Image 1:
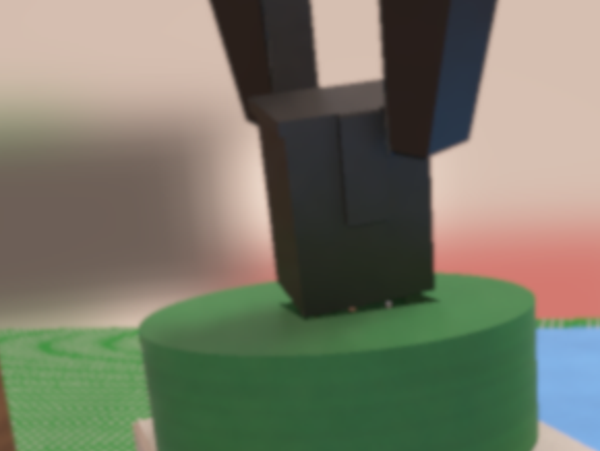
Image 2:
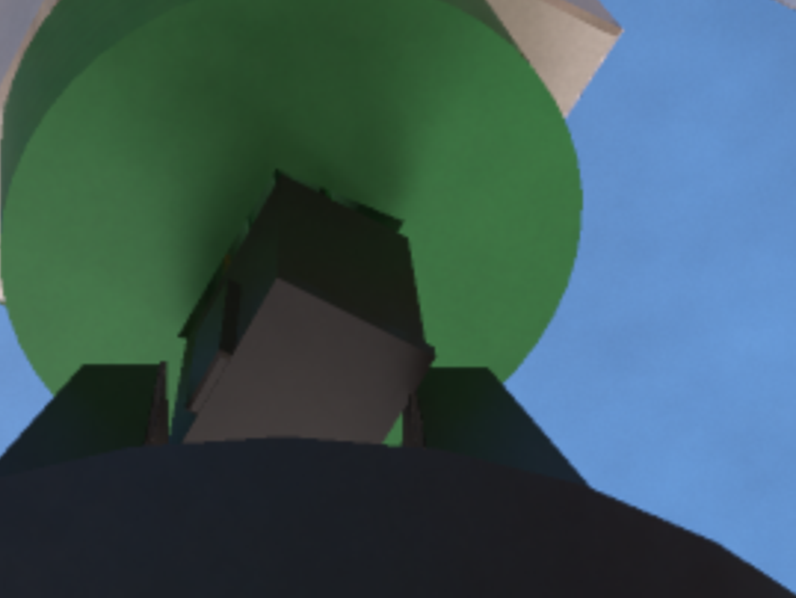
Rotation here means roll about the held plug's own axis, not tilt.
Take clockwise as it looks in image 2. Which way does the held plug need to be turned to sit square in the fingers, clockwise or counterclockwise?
counterclockwise
